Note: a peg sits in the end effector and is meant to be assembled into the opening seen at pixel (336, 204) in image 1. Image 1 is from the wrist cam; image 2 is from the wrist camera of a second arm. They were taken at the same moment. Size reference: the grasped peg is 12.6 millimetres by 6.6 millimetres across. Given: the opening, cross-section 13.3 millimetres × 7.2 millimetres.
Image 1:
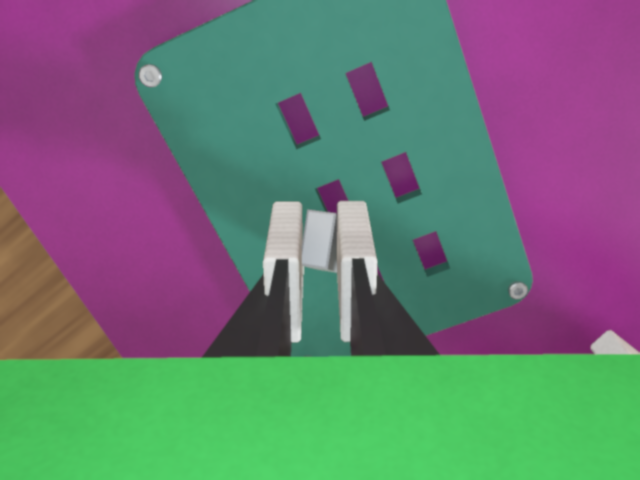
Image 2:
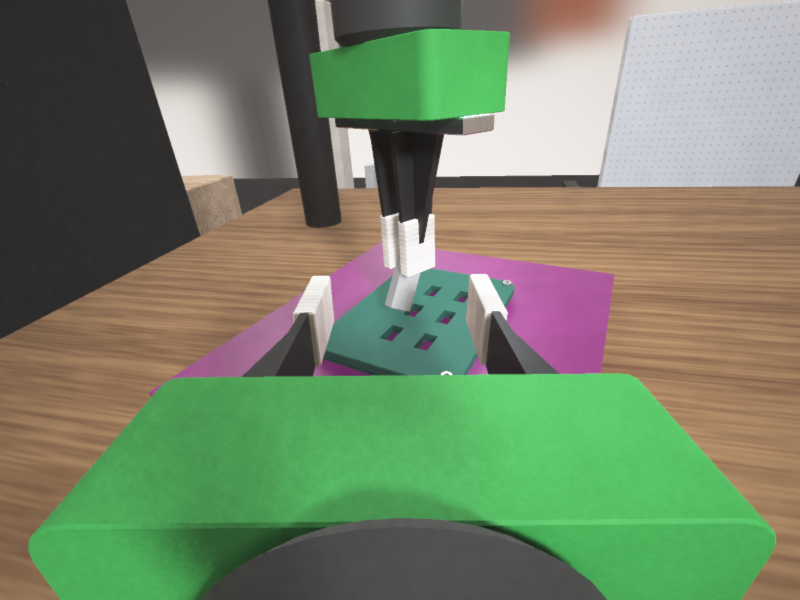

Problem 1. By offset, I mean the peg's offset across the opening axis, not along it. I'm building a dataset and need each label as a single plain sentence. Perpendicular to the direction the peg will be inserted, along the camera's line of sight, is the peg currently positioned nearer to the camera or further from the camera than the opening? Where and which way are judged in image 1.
It is positioned further from the camera.
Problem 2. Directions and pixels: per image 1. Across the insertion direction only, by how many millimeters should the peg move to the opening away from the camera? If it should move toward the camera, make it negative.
-11.3 mm
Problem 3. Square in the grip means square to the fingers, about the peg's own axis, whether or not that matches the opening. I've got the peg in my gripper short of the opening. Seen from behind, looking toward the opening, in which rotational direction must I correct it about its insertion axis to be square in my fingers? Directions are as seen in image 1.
Counter-clockwise
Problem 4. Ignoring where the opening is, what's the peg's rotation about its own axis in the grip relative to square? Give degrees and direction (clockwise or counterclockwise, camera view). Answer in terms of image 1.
9.5° clockwise
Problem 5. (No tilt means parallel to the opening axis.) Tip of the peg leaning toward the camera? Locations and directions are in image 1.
No
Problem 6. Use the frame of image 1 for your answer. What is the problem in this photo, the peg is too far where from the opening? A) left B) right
A
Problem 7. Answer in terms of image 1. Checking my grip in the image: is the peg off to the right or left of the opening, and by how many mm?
Left, 1.4 mm
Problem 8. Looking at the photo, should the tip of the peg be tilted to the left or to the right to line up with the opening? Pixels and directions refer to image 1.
To the left.
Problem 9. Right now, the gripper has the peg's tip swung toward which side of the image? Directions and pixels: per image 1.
Right
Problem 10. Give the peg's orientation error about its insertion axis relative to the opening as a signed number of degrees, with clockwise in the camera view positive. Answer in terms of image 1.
30.2°
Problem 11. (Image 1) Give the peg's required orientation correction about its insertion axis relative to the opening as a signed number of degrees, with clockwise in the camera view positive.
-30.2°
